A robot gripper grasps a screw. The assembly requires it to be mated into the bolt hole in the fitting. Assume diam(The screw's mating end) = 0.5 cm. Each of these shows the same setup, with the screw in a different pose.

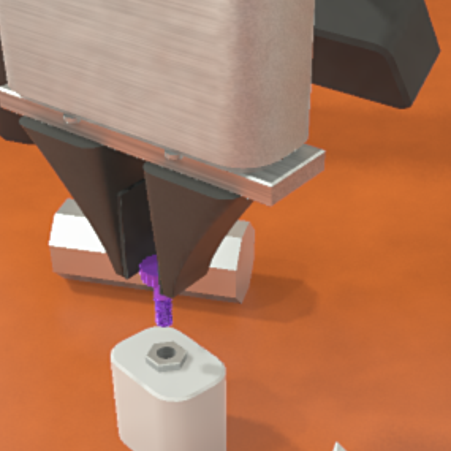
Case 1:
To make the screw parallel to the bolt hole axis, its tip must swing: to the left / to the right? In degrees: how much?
0 degrees
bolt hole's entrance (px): [166, 352]
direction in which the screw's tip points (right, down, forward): [0.00, 0.78, 0.62]

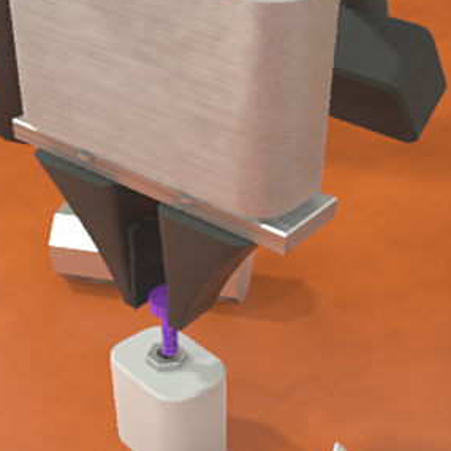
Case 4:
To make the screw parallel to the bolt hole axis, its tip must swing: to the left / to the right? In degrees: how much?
right, 2 degrees
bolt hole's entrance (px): [166, 352]
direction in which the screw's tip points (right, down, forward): [-0.03, 0.77, 0.64]
